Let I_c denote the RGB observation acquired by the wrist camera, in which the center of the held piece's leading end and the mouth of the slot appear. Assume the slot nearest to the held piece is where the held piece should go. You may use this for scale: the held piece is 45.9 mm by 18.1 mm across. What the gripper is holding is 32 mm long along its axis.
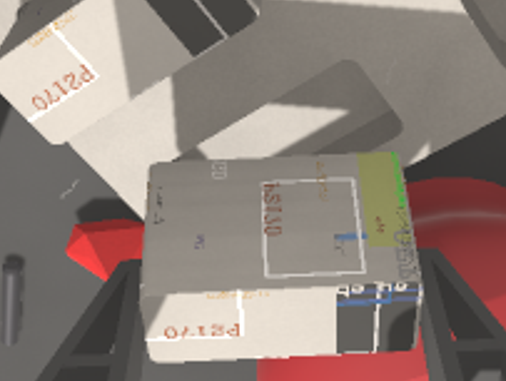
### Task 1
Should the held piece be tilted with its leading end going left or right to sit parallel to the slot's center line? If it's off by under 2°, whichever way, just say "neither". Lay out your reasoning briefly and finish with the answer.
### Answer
Leading end at x=276, y=192
30 mm back along its center line: x=282, y=316
If it were straight, that would be at x=259, y=299
The difference has a component of 24.8 px right
At about 6.03 px/mm, that's 24.8 / 6.03 = 4.1 mm
Its tail end leans asin(4.1 / 30) = 8° that way, so its leading end points left
Final answer: Right

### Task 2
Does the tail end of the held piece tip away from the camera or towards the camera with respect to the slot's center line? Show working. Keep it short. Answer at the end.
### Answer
If it were straight, the held piece would be seen about 37° from end-on
It's seen about 44° from end-on
Its tail end leans 44 - 37 = 7° away from the camera, so its leading end points towards the camera
Final answer: Away

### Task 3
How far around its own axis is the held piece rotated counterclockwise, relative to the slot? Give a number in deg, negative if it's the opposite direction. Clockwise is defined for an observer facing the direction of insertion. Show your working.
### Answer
Across its leading end, its midline runs from x=153, y=198 to x=398, y=187
Matched to the slot, that would run from x=182, y=245 to x=379, y=134
So it's rolled about 35° clockwise
Final answer: -35
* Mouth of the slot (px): x=278, y=150
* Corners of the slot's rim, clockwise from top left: x=154, y=170, x=351, y=54, x=408, y=130, x=215, y=234
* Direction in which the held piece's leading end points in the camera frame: [-0.04, -0.73, 0.68]
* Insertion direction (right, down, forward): [0.08, -0.63, 0.77]
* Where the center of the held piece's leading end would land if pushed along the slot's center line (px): x=281, y=155
